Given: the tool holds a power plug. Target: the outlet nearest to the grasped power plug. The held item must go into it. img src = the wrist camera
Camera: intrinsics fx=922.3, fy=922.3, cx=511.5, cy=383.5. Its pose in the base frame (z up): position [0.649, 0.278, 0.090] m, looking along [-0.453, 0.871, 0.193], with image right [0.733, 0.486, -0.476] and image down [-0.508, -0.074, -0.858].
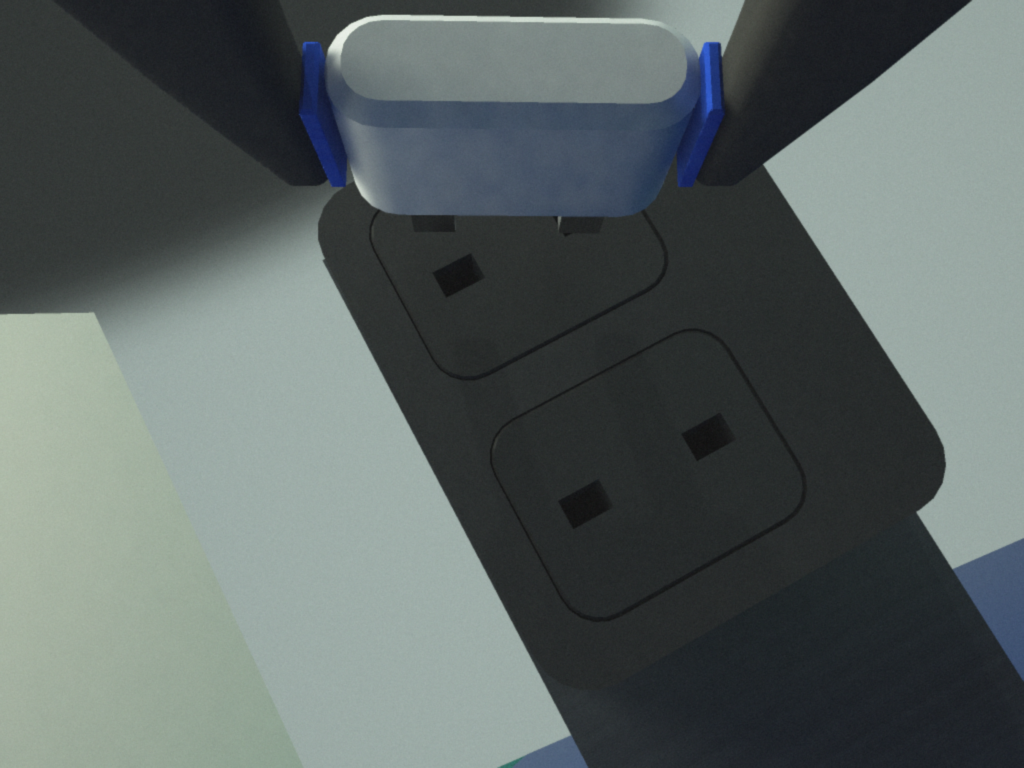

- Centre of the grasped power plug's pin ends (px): (506, 221)
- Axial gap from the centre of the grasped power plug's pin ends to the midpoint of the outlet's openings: 9.3 mm
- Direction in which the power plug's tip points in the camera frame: [-0.02, 0.23, 0.97]
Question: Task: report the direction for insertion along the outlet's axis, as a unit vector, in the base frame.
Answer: [-0.55, 0.83, 0.00]
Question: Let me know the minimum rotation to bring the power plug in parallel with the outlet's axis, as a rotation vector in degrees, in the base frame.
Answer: [0, 0, -2]
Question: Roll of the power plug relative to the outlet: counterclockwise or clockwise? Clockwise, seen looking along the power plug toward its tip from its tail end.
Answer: Clockwise
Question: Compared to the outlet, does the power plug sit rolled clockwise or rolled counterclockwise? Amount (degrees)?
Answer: Clockwise, 28°
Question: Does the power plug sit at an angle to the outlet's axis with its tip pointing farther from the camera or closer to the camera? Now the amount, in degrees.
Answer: Closer, 1°
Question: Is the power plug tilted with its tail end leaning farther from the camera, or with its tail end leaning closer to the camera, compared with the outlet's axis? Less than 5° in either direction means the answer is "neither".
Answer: neither
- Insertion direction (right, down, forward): [0.00, 0.22, 0.98]
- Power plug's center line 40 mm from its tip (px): (513, 77)
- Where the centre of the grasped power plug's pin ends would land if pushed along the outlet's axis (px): (507, 243)
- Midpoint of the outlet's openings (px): (518, 244)
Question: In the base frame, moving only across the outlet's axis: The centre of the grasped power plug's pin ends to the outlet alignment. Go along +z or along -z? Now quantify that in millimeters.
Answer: -z, 1.0 mm
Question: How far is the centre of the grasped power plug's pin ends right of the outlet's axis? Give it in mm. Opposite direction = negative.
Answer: -1.8
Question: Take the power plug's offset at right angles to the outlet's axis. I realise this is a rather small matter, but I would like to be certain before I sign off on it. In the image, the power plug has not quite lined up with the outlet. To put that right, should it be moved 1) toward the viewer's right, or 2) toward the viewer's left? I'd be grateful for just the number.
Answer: 1
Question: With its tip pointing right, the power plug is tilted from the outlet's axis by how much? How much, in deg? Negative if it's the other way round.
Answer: -1
